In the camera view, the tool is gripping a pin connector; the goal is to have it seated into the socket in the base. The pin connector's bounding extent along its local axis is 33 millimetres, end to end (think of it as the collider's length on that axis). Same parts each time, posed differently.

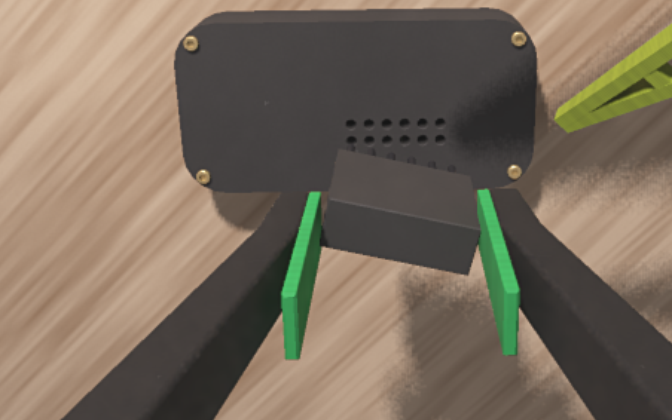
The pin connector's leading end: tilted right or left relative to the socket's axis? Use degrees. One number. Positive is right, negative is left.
0

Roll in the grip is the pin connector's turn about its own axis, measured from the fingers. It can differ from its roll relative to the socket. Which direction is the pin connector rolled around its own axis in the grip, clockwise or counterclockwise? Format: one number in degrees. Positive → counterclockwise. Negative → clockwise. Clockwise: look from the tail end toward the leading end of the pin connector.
-14

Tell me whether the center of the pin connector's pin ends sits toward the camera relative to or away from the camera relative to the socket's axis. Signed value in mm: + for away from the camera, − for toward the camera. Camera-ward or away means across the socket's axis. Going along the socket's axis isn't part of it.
-1.9

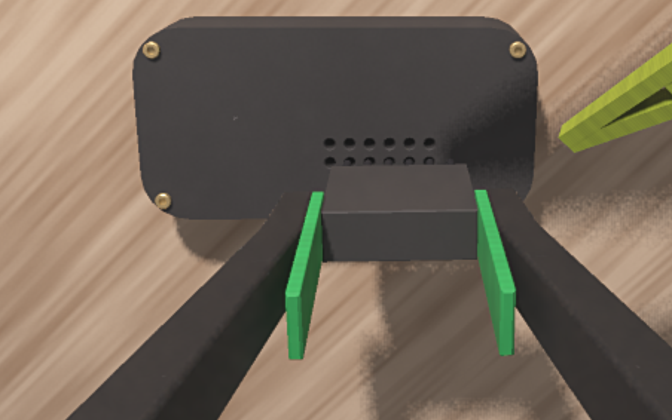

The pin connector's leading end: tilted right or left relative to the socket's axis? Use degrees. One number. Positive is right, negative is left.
0

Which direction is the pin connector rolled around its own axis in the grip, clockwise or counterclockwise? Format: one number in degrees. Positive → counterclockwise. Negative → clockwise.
0

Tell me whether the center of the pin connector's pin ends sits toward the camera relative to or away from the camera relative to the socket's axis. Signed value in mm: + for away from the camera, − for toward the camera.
2.5

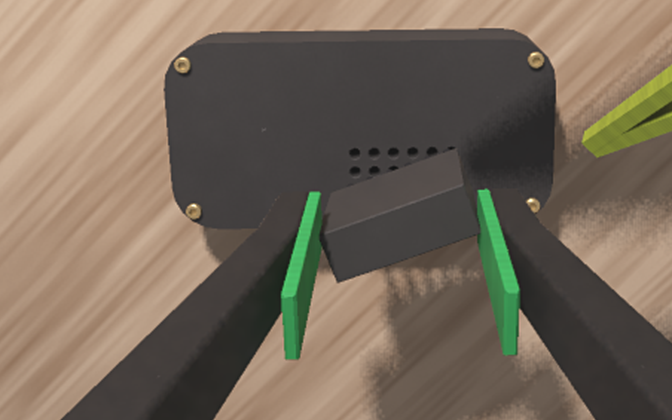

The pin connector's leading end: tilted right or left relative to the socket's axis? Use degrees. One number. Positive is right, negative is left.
2

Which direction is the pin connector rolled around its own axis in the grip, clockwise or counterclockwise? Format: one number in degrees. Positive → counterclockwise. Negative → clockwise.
20

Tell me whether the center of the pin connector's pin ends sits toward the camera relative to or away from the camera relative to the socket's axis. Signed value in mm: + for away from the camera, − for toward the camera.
0.1

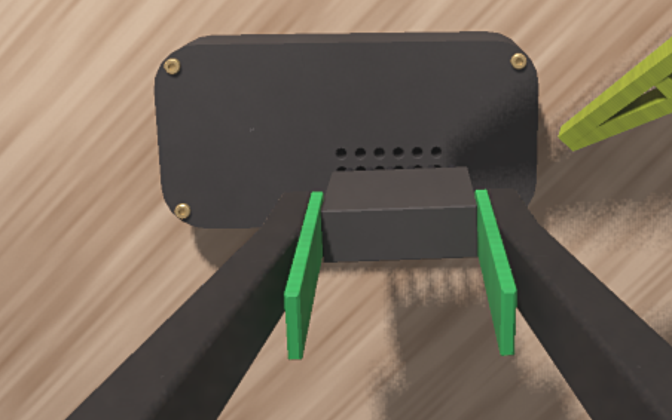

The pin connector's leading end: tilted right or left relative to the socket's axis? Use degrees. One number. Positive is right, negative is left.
1

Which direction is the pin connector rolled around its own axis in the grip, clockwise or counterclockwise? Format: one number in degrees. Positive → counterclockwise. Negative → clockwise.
2

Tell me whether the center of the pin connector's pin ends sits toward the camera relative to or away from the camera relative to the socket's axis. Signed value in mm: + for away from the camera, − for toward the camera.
-0.6
